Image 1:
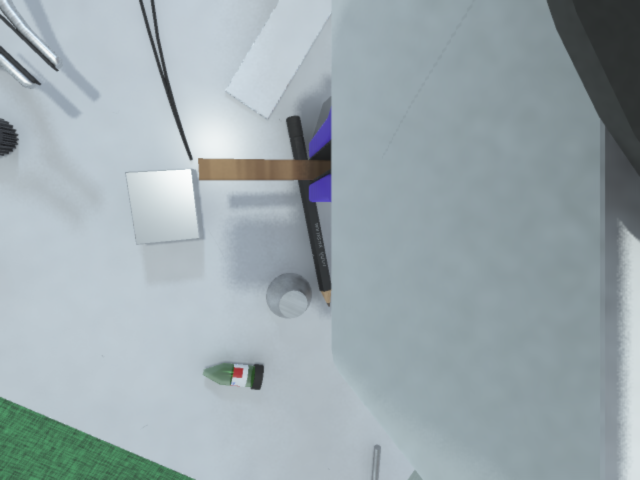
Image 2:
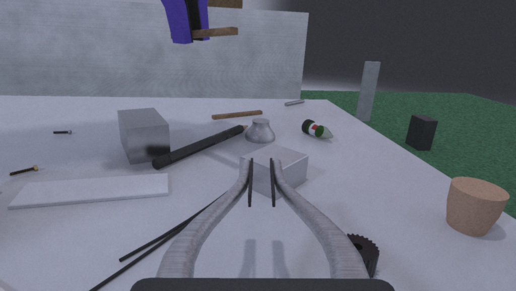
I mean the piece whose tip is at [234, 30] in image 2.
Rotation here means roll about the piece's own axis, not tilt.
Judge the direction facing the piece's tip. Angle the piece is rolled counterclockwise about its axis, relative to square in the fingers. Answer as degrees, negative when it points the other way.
-11
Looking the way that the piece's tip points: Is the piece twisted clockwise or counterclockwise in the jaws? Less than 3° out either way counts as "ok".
counterclockwise
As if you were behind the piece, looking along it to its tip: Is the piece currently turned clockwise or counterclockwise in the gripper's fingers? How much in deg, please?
counterclockwise, 11°
